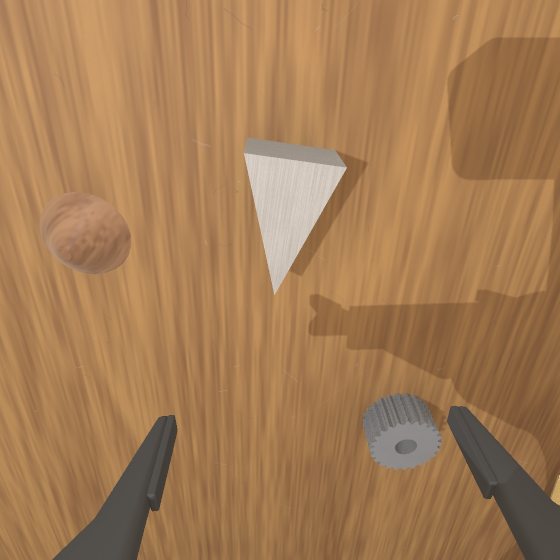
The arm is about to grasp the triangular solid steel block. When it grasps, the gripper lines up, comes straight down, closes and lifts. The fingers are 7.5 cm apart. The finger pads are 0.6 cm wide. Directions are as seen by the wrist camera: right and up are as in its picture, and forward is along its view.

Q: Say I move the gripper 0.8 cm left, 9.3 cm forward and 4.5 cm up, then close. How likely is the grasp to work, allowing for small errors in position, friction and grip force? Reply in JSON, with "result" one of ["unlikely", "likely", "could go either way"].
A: {"result": "could go either way"}
